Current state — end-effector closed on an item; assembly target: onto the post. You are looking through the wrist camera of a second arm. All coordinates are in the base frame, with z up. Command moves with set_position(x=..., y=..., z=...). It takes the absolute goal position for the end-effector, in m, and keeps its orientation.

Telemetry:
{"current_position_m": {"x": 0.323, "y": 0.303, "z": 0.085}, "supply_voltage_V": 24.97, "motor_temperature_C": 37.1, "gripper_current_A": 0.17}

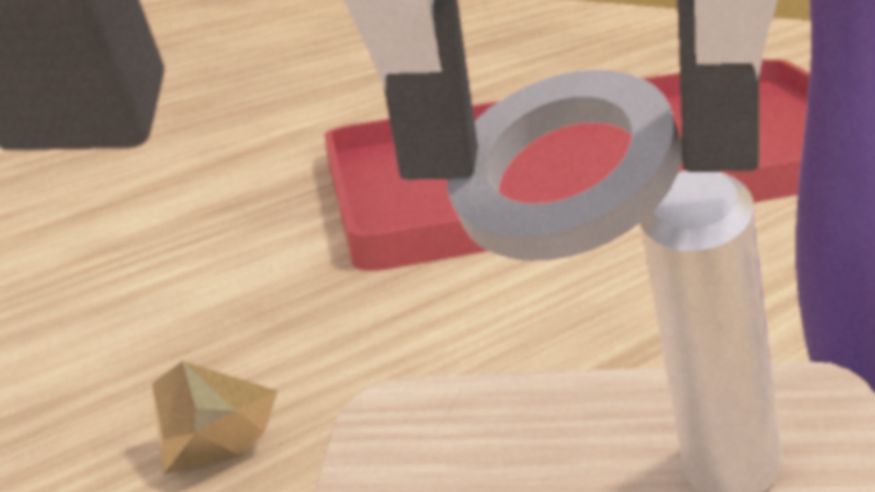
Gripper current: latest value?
0.17 A
